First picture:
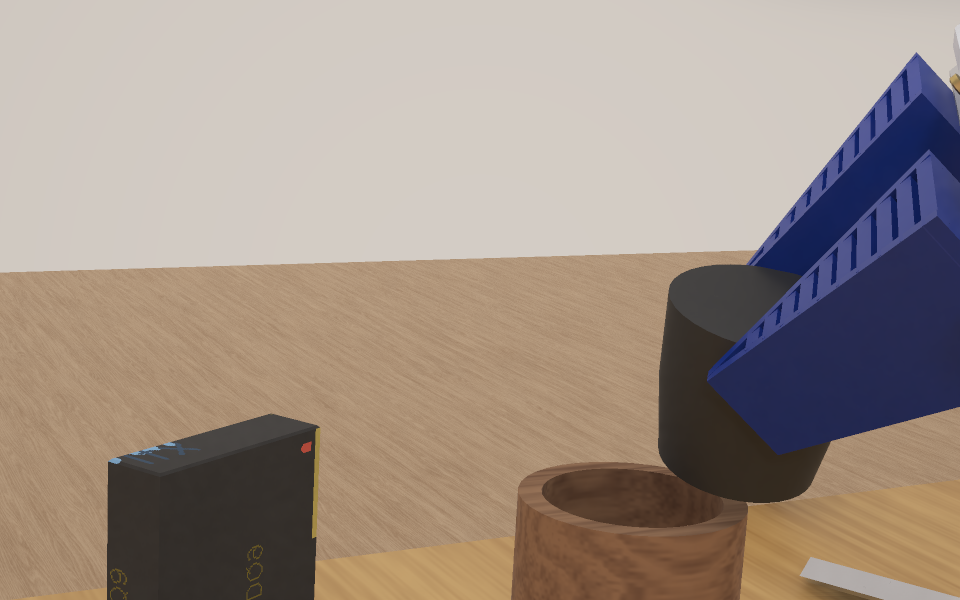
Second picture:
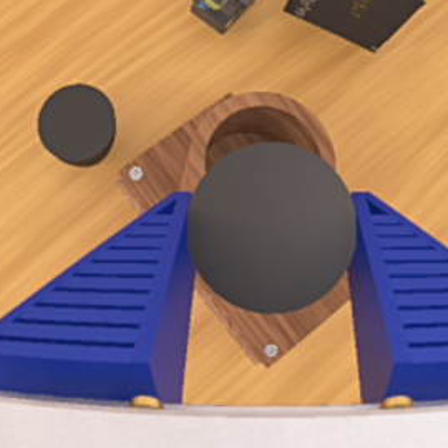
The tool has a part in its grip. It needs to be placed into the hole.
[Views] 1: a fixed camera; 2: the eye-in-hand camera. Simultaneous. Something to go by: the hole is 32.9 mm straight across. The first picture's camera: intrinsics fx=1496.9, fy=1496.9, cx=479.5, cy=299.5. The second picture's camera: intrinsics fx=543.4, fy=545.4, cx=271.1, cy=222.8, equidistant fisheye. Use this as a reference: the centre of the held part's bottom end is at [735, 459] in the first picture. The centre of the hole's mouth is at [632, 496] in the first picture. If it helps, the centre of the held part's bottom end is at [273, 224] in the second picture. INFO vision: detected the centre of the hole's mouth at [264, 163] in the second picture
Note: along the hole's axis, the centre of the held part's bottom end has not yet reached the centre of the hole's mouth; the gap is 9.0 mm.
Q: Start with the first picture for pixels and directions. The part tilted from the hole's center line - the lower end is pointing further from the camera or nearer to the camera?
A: Further

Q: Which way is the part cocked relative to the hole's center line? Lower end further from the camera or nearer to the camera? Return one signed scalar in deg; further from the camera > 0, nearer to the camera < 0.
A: 13
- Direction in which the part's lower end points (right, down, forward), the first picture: [-0.12, 0.90, 0.42]
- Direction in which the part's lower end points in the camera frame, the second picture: [0.02, -0.02, 1.00]

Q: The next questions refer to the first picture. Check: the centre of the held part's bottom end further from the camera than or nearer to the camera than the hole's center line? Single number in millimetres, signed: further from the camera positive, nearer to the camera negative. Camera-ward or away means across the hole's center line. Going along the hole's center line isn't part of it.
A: -1
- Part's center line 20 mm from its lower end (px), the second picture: [272, 227]
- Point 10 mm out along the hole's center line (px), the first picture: [636, 443]

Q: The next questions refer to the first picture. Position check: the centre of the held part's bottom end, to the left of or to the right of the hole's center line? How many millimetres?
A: 18 mm right

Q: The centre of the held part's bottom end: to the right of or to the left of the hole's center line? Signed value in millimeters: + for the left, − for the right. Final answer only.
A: -18
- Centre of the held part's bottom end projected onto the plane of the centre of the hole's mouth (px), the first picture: [730, 507]
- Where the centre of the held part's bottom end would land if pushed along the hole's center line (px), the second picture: [266, 227]
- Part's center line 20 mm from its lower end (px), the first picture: [757, 360]

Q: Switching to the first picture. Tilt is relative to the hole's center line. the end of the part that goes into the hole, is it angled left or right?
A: left

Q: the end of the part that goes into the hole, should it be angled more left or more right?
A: right
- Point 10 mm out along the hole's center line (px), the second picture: [271, 155]
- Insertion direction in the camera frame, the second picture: [-0.21, 0.09, 0.97]

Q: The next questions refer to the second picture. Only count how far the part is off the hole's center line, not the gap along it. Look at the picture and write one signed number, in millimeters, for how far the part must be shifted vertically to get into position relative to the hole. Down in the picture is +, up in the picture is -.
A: -18 mm

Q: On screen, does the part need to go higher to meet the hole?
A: Yes
